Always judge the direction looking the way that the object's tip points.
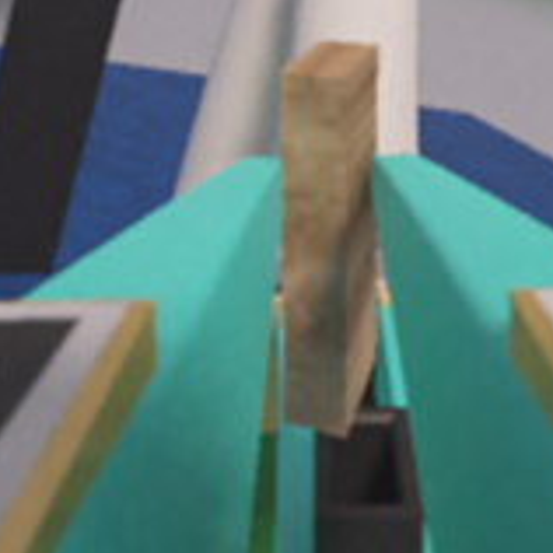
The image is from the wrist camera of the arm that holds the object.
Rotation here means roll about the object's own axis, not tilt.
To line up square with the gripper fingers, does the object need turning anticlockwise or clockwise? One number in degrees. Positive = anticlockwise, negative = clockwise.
17
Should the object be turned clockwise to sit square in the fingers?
No
